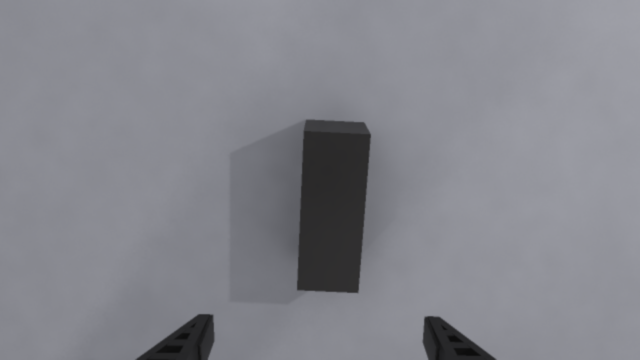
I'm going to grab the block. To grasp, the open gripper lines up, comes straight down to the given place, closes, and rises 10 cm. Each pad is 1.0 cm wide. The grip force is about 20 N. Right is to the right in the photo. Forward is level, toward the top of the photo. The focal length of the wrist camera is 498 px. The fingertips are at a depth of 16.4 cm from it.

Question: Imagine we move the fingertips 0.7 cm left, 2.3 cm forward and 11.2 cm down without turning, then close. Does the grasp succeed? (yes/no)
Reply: yes

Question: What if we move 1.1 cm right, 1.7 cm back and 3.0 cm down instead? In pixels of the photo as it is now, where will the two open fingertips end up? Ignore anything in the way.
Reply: (260, 323) and (434, 324)

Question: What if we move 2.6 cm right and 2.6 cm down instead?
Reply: (297, 289) and (479, 291)

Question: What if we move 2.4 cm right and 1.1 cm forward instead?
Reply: (284, 297) and (497, 299)

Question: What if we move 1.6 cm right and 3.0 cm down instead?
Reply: (270, 284) and (448, 286)

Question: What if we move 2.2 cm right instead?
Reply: (279, 327) and (489, 329)
